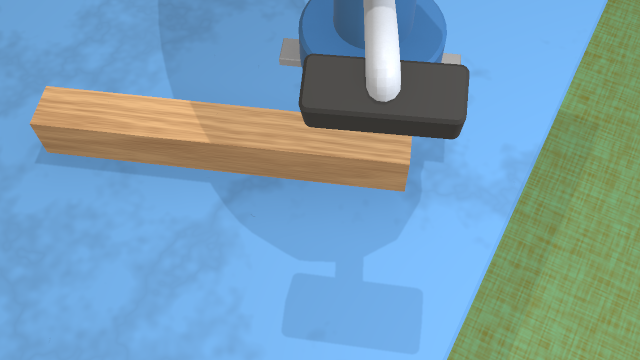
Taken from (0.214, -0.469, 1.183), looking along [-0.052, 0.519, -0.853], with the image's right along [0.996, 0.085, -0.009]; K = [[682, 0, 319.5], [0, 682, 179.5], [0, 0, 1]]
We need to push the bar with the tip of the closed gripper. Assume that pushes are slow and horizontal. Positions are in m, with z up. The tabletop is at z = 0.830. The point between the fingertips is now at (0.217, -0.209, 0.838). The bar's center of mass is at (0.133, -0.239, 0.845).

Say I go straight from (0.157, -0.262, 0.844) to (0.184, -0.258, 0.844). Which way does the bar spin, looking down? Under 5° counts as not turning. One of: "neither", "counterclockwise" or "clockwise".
neither
